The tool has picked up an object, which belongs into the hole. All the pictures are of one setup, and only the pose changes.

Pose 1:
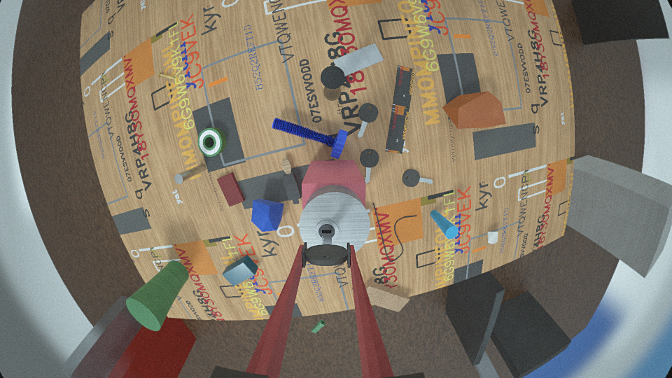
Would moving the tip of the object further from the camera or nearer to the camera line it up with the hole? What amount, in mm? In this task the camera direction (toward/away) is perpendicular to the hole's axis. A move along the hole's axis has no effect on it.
Nearer, 1.9 mm
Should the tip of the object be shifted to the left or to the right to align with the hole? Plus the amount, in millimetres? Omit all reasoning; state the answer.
Left, 0.3 mm
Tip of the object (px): (326, 236)
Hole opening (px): (326, 231)

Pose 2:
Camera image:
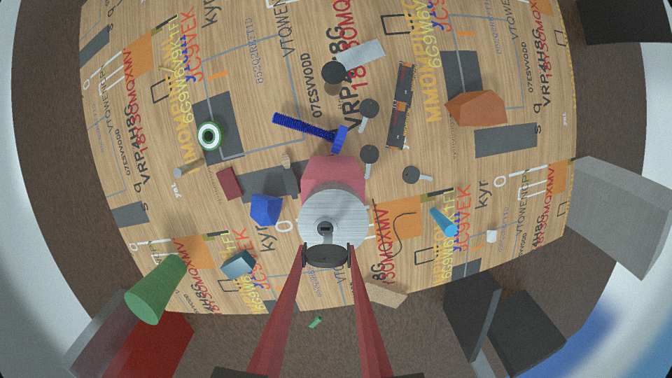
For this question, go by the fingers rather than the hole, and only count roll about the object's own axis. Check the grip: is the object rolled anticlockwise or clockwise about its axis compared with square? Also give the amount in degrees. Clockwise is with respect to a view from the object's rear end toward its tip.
0°
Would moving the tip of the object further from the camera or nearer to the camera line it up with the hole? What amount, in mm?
Nearer, 2.4 mm
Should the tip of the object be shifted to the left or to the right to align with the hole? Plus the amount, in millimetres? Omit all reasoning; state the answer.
Left, 2.4 mm
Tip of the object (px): (328, 233)
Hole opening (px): (325, 228)

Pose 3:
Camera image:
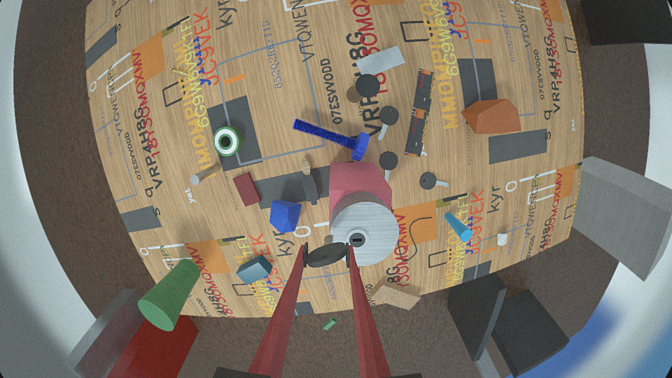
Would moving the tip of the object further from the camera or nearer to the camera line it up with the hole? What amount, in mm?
Further, 7.5 mm
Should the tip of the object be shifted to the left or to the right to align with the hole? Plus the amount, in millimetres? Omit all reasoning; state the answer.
Right, 22.4 mm
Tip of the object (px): (329, 236)
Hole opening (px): (357, 240)

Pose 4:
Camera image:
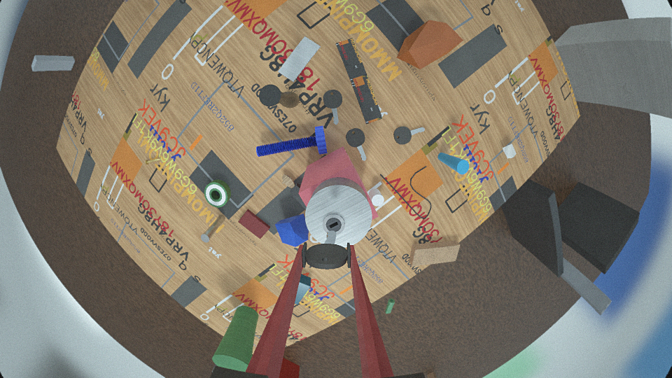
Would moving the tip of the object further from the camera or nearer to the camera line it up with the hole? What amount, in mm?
Further, 1.1 mm
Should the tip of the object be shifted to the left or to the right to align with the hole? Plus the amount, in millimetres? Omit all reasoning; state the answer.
Right, 0.8 mm
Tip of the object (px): (332, 232)
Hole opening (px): (333, 225)

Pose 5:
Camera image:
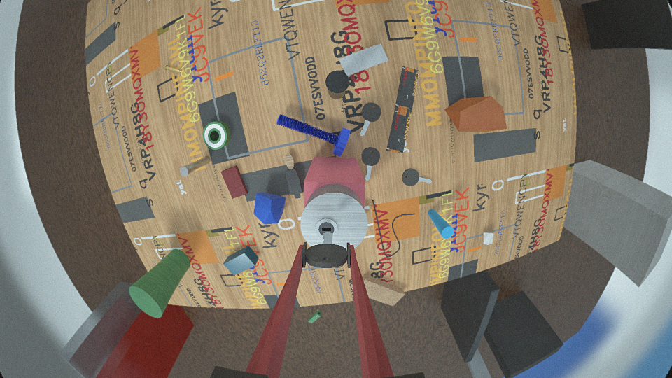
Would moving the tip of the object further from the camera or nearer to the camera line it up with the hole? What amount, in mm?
Further, 2.7 mm
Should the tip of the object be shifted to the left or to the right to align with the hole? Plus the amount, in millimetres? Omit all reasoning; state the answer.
Left, 1.5 mm
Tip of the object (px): (328, 233)
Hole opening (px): (326, 229)

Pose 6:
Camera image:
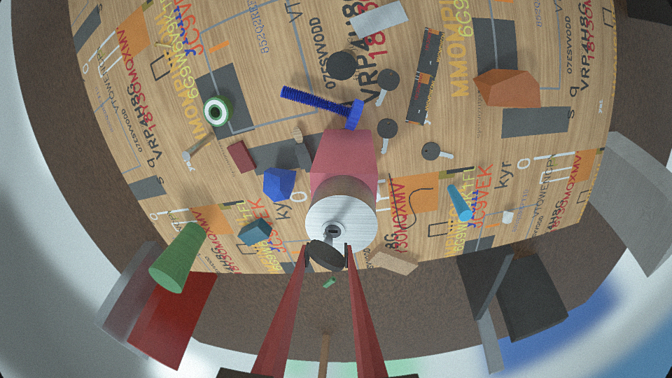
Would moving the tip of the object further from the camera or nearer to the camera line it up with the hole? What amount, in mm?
Nearer, 0.7 mm
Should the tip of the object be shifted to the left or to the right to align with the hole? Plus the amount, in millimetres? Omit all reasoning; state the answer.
Right, 3.6 mm
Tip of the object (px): (328, 233)
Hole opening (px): (332, 231)

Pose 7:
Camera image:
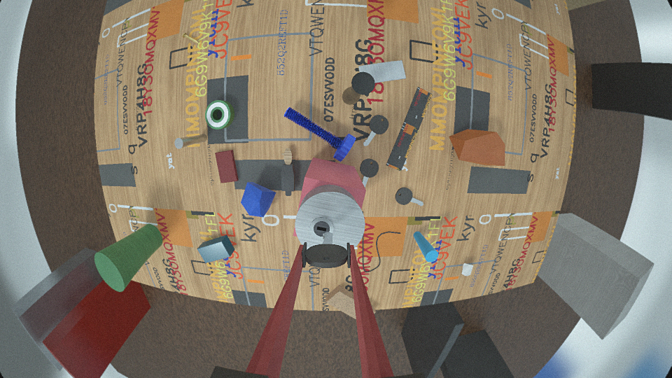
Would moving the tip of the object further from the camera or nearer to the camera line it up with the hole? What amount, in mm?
Nearer, 1.4 mm
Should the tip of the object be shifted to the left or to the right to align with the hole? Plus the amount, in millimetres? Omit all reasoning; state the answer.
Left, 5.0 mm
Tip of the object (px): (328, 233)
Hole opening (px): (321, 228)
